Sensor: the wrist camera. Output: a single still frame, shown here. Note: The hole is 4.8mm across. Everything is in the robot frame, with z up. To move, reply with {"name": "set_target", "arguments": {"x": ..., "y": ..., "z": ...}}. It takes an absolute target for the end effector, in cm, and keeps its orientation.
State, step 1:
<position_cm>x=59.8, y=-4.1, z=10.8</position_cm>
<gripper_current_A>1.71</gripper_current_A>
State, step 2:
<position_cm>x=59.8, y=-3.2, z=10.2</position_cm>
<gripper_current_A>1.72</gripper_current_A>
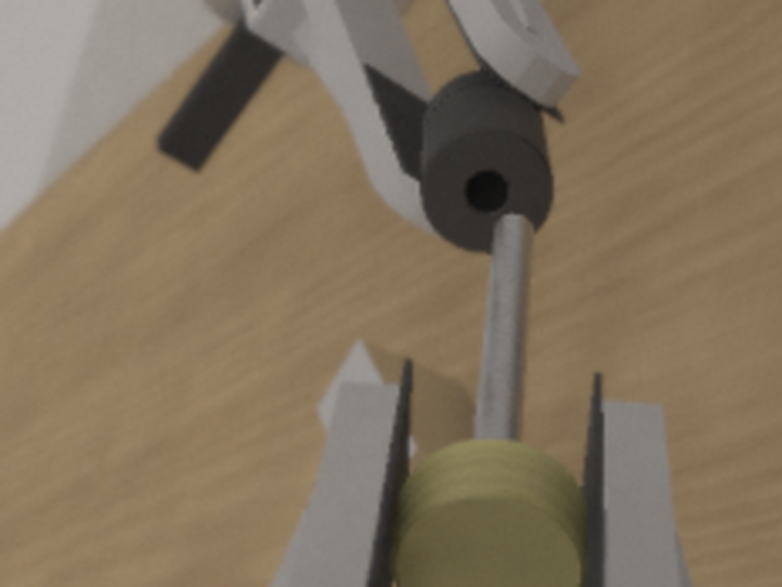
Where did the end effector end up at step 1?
x=59.8, y=-4.1, z=10.8
